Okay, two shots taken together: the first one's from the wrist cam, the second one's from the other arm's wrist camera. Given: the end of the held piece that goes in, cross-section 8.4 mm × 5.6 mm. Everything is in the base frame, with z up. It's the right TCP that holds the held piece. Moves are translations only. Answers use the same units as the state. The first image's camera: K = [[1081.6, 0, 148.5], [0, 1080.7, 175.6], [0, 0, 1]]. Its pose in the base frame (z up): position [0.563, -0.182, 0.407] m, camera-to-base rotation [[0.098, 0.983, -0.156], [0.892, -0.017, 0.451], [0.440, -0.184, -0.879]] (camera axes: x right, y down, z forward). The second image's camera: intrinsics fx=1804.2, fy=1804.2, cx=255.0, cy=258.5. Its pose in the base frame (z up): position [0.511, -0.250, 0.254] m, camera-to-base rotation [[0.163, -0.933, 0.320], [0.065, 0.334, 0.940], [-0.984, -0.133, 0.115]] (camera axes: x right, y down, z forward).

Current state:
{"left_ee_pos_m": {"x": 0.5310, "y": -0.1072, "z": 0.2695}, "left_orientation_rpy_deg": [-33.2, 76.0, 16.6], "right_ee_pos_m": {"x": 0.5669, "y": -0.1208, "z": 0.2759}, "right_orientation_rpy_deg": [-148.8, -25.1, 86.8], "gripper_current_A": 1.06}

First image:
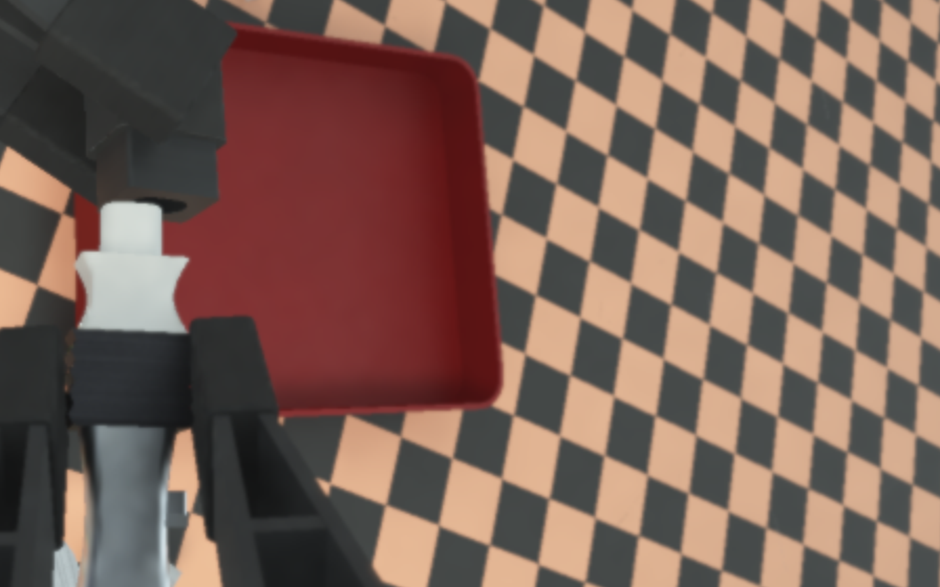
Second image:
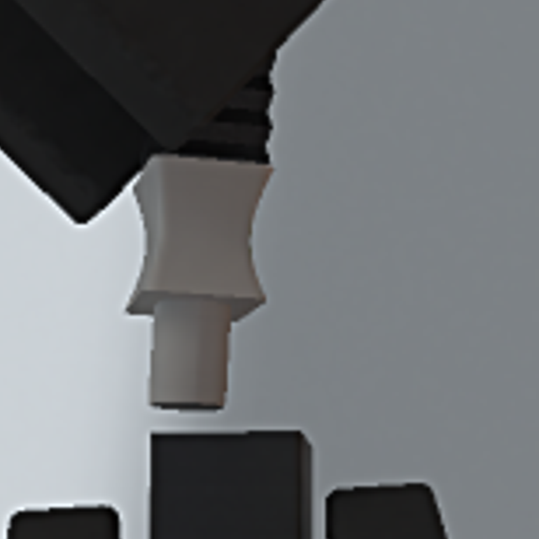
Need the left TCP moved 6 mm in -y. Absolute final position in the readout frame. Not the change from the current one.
{"x": 0.5310, "y": -0.1132, "z": 0.2695}
